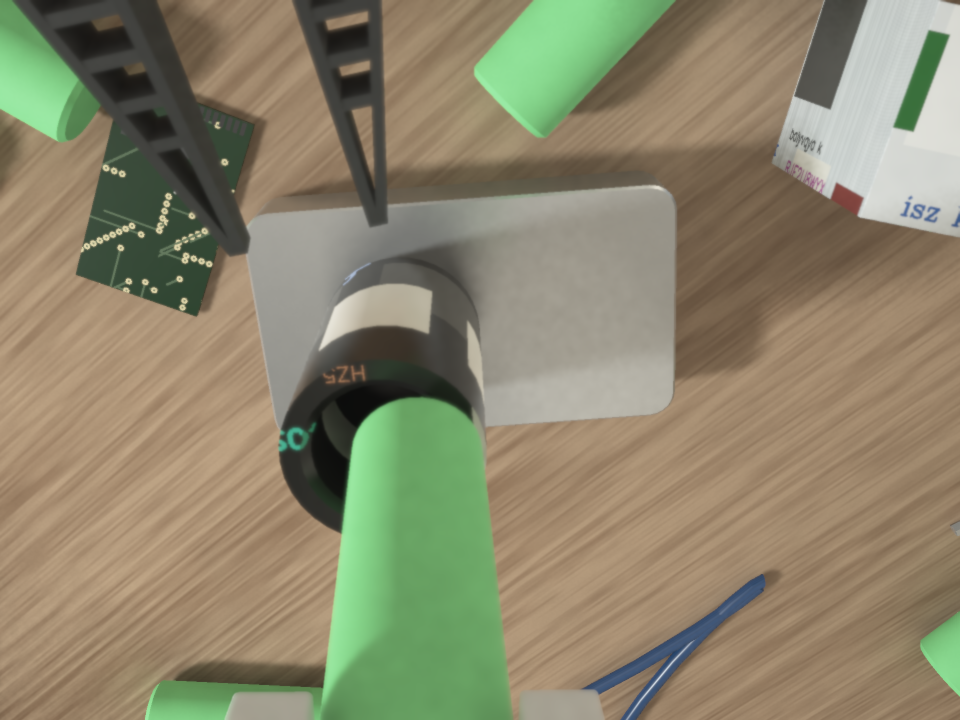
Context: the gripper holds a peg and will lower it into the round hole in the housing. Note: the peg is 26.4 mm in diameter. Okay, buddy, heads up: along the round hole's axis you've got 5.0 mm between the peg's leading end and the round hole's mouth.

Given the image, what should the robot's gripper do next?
Tilt the peg's tail end 3 degrees to the left and 4 degrees nearer to the camera, pivoting on its tip. Shift the peg 7.0 mm to the left and 4.7 mm further from the camera. Then push it straight in.
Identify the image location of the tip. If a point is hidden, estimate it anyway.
(417, 450)
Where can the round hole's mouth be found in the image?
(383, 454)
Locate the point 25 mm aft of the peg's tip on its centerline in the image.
(417, 524)
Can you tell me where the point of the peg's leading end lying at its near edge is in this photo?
(424, 400)
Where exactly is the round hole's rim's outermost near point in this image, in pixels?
(390, 388)
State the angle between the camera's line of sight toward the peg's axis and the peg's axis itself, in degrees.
32
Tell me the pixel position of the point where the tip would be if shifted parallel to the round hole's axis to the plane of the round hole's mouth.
(418, 439)
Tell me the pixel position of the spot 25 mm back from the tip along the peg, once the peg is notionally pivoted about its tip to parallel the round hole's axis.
(411, 516)
